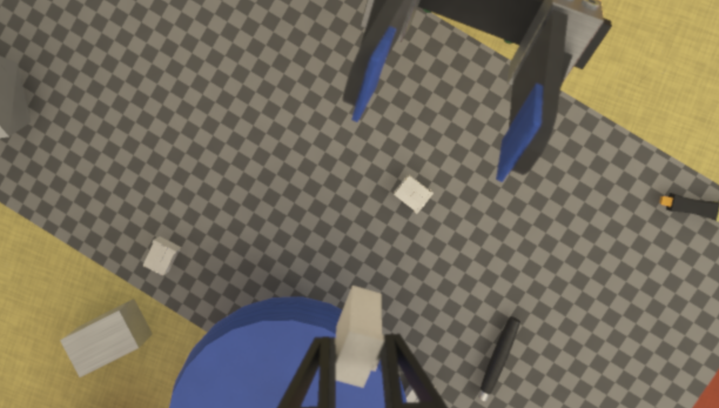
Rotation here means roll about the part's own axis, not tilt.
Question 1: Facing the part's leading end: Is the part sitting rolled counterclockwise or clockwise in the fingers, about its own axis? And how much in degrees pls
20° counterclockwise
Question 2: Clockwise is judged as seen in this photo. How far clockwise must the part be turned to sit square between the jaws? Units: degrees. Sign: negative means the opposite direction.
-20
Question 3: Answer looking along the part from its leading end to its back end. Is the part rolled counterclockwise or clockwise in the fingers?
Counterclockwise
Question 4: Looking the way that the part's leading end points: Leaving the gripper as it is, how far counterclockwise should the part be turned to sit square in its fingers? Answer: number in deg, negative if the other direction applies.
20
